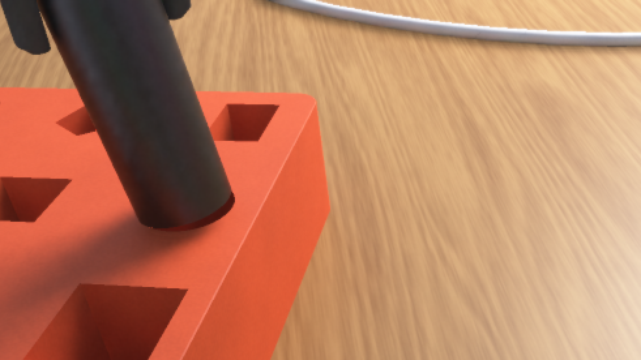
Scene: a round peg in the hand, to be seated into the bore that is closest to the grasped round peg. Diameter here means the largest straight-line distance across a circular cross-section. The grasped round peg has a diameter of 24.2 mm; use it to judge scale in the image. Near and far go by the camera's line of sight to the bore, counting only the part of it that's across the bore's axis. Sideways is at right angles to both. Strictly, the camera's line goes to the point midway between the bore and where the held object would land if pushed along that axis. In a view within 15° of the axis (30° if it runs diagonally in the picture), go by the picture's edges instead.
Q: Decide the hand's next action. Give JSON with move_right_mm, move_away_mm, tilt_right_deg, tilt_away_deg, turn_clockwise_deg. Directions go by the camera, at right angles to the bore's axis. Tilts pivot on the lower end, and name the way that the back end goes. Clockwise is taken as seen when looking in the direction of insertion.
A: {"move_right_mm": 0.4, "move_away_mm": 3.3, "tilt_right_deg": 7, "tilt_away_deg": -4, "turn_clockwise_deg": 0}
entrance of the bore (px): (187, 205)
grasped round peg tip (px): (184, 201)
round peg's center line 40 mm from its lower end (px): (117, 42)
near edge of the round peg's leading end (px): (190, 223)
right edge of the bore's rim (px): (234, 195)
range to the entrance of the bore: 21.2 cm
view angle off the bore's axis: 61 deg
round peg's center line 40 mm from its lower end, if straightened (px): (140, 41)
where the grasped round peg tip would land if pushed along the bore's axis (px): (187, 211)
